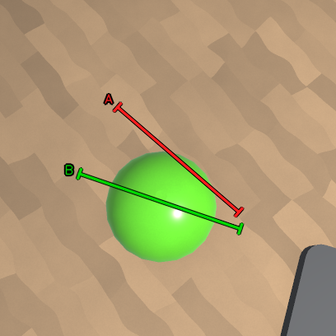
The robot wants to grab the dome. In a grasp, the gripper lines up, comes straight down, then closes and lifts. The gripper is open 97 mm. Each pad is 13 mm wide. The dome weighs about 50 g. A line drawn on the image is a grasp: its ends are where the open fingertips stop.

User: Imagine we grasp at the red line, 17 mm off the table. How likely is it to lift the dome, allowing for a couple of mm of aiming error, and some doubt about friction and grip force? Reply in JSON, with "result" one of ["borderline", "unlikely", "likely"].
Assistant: {"result": "unlikely"}
